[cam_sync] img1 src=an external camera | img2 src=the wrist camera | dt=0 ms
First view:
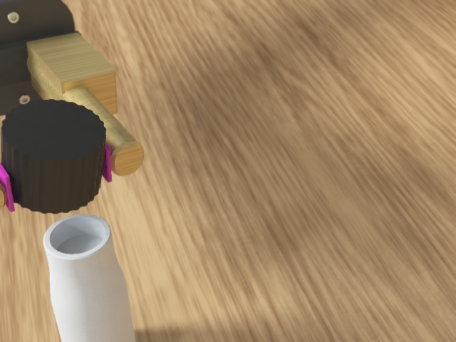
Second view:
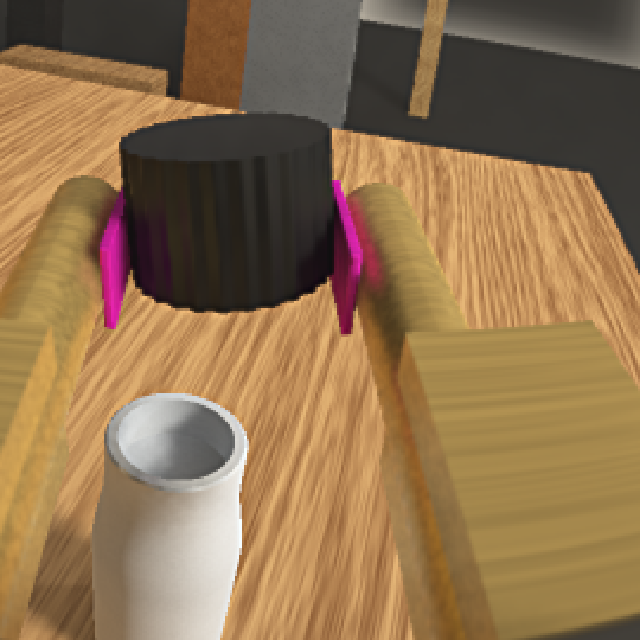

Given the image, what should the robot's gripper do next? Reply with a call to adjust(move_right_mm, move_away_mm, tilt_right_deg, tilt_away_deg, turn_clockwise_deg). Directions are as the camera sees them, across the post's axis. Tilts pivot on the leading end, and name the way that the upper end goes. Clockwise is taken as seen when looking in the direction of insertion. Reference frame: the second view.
adjust(-6.5, -7.1, 10, -8, 0)
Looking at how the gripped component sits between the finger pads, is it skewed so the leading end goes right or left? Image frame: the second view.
Right
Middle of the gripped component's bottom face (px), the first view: (52, 180)
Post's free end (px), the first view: (77, 234)
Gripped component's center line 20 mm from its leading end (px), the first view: (54, 136)
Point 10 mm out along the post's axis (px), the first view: (73, 215)
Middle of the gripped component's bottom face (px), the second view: (233, 267)
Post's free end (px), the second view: (176, 437)
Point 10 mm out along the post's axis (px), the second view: (180, 399)
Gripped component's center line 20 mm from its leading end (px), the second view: (226, 153)
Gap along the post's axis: 35 mm
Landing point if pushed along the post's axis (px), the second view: (213, 416)
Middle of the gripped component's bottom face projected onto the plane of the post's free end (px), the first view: (68, 251)
